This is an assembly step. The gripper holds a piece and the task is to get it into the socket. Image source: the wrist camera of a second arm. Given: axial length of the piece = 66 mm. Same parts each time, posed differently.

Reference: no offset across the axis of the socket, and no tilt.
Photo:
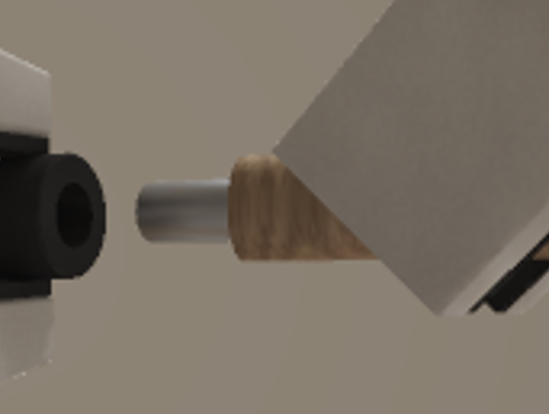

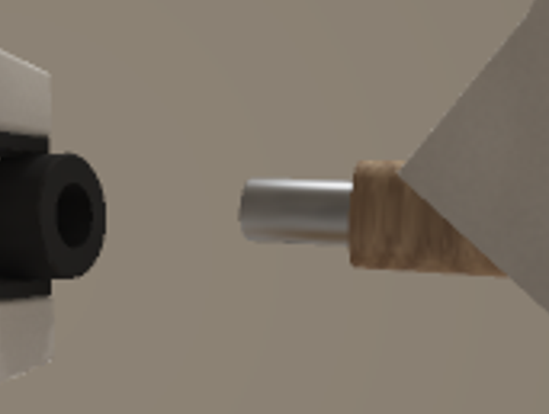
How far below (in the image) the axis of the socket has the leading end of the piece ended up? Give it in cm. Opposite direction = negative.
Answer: 0.00

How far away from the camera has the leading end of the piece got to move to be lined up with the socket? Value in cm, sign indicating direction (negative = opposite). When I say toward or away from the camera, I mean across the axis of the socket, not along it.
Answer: -0.14

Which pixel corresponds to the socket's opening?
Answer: (74, 215)

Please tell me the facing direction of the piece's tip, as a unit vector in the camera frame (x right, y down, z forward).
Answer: [-0.88, -0.06, 0.48]

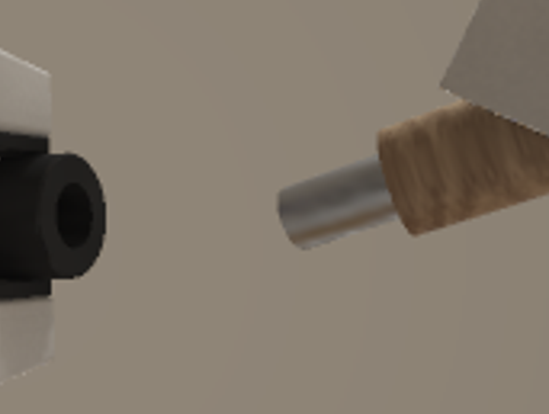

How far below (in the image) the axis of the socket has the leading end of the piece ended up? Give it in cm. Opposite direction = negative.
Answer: 0.14

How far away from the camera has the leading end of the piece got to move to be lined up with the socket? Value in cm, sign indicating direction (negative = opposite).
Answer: 0.01

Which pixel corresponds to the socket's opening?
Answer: (74, 215)

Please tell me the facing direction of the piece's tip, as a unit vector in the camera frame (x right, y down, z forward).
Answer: [-0.78, 0.30, 0.55]

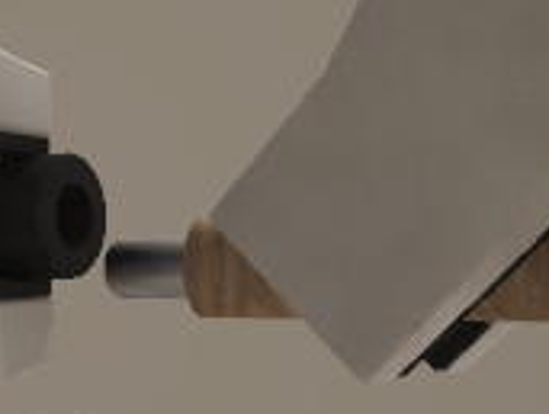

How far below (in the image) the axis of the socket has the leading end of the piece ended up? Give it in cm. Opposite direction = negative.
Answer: 0.69

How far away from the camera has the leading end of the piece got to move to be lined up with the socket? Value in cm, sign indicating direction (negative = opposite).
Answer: -0.30

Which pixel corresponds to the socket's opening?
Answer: (74, 215)

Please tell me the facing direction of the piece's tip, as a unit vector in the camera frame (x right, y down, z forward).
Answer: [-0.72, 0.03, 0.69]
